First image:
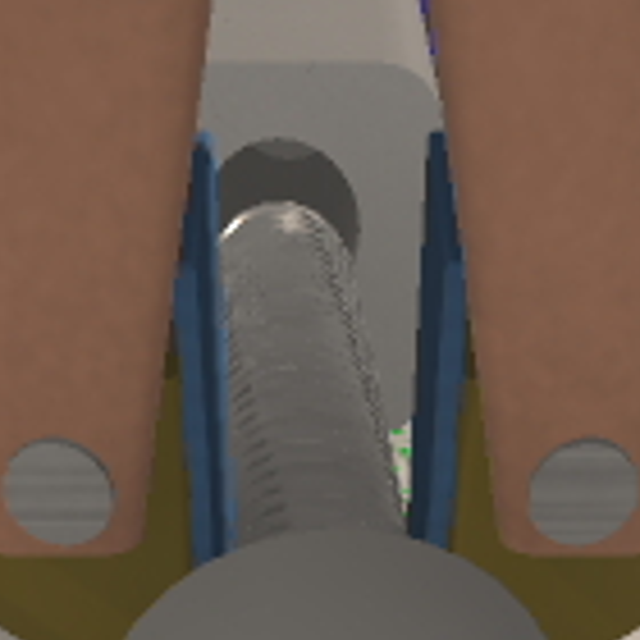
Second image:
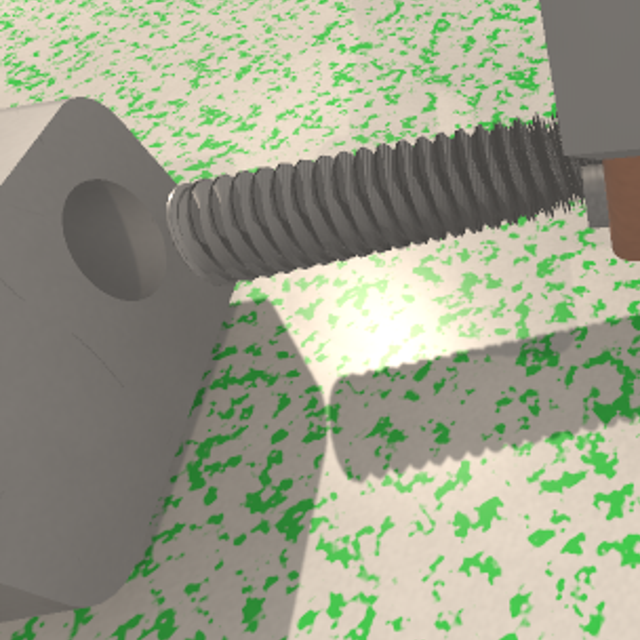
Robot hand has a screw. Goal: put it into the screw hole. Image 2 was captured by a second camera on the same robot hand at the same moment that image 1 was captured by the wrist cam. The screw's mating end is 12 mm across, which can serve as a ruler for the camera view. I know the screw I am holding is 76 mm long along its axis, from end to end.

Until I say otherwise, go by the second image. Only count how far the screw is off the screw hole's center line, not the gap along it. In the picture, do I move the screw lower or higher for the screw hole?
Move it higher in the picture.
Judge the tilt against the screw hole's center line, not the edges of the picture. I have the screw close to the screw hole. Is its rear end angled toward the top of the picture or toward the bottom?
Top
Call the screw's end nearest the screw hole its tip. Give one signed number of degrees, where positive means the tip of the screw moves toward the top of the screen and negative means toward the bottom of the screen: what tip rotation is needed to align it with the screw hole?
2
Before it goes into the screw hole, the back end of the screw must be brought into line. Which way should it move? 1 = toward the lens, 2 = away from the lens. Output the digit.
1
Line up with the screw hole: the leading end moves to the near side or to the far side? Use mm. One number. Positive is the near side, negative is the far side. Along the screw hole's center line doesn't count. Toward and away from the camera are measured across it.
1
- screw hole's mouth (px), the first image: (280,230)
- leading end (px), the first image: (279,282)
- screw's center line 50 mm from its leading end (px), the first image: (314,602)
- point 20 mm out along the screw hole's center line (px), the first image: (274,322)
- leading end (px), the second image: (202,235)
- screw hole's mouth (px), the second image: (119,241)
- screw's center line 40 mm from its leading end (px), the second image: (557,164)
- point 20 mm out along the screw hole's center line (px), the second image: (302,211)
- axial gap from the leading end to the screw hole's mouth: 8 mm
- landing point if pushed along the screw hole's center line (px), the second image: (127,248)
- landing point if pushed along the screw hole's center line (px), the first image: (281,246)
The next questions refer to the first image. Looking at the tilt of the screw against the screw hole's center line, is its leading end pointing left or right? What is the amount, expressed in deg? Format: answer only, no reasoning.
left, 3 deg
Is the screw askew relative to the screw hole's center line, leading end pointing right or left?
left
